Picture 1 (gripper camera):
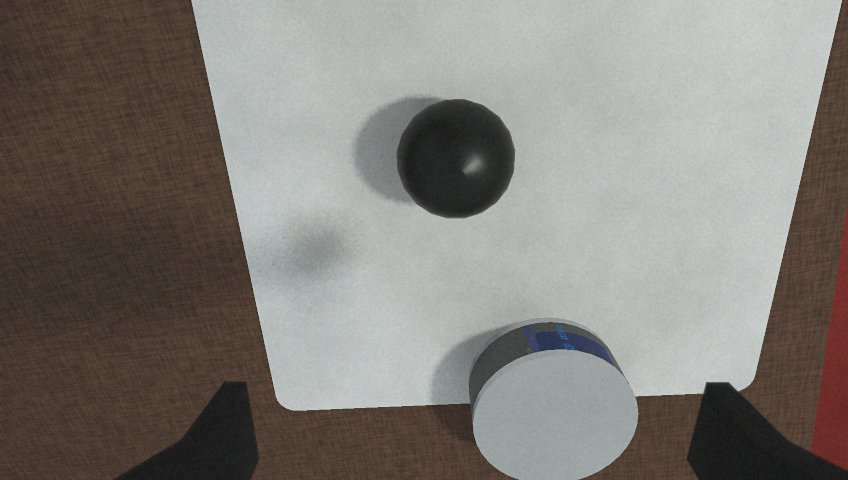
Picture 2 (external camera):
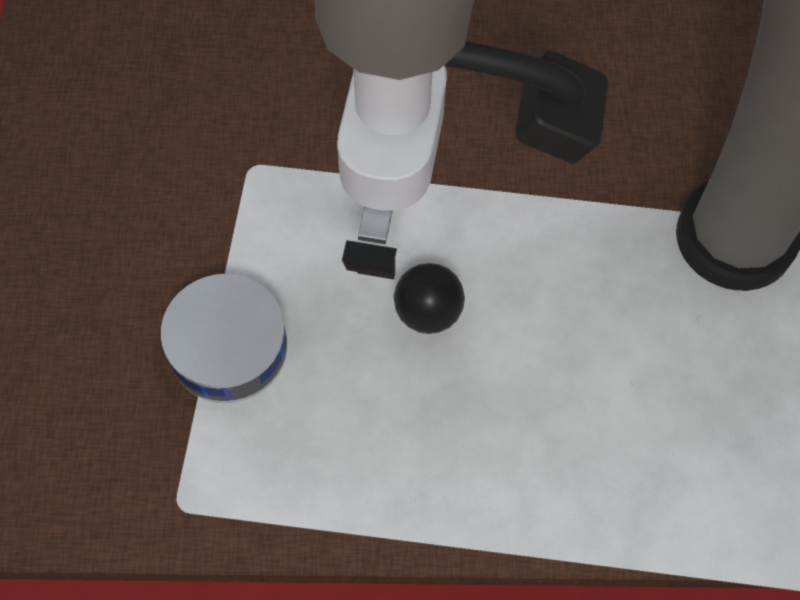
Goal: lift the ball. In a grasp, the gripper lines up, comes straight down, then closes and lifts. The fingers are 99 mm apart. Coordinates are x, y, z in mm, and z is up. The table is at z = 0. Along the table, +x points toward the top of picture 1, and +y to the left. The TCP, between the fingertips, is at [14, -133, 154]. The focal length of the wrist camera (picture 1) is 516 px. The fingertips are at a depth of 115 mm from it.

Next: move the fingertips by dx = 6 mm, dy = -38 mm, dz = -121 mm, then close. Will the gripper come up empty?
Yes.

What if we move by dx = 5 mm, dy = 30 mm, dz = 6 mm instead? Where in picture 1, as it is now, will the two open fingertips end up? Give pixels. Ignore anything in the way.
[100, 422] and [570, 422]
